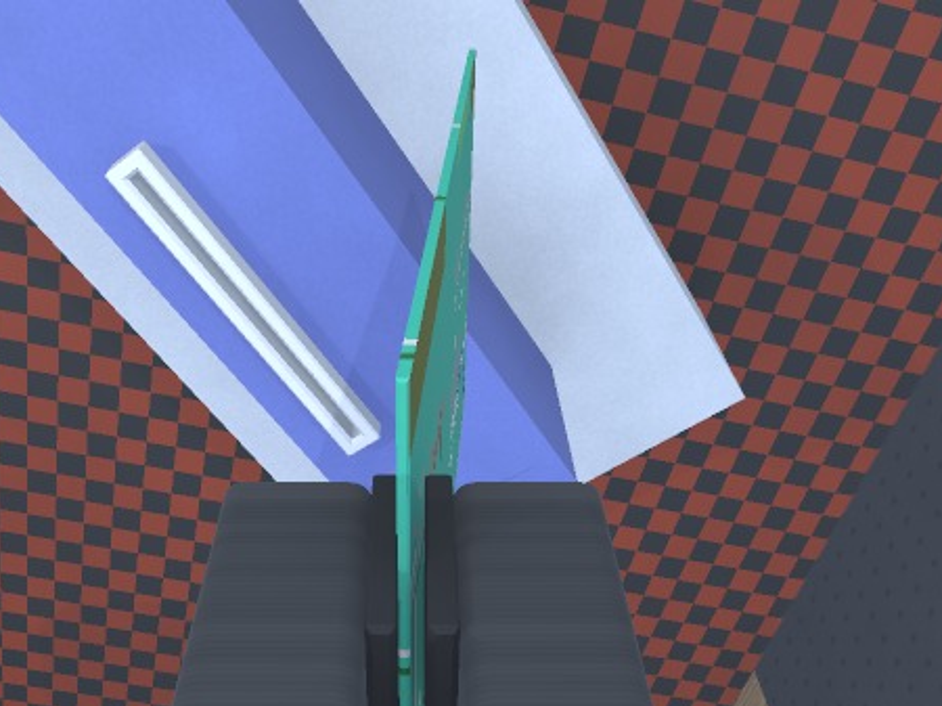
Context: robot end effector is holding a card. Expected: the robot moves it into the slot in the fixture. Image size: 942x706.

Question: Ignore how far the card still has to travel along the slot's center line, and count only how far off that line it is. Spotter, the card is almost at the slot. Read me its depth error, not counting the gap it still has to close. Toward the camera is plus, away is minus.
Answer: +19.1 mm
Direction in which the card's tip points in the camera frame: [0.10, -0.59, 0.80]
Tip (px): [466, 246]
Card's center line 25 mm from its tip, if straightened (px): [474, 324]

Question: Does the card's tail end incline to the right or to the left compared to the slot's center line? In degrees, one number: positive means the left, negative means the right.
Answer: 6

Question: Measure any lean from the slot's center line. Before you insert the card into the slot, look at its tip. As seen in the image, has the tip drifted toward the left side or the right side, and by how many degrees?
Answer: The right side, 6 degrees
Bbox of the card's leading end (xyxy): [458, 60, 475, 399]
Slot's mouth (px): [253, 318]
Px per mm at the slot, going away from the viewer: 5.7

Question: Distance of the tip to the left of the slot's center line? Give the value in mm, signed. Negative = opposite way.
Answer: -30.8

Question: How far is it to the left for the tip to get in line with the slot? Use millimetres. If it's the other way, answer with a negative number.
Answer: 30.8

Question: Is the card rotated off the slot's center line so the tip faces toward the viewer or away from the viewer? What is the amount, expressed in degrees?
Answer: 1 deg toward
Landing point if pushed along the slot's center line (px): [464, 228]
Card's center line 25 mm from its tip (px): [455, 325]
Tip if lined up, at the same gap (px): [247, 339]

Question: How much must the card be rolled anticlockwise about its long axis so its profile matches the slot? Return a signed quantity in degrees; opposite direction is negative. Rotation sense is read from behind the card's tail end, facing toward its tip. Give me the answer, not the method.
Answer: 35

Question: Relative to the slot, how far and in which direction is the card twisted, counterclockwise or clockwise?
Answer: It's twisted 35° clockwise.
